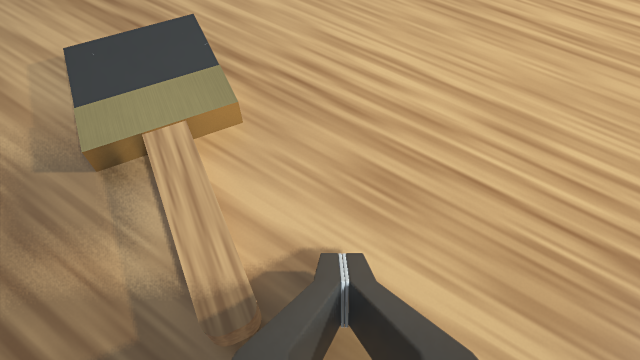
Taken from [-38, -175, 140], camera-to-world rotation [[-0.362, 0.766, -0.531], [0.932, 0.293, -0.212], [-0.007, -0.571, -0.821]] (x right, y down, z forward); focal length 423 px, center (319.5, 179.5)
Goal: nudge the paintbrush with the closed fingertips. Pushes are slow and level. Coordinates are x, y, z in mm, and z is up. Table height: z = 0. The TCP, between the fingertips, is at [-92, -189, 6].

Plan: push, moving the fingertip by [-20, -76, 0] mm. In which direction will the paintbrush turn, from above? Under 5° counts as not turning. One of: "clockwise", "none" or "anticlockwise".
clockwise
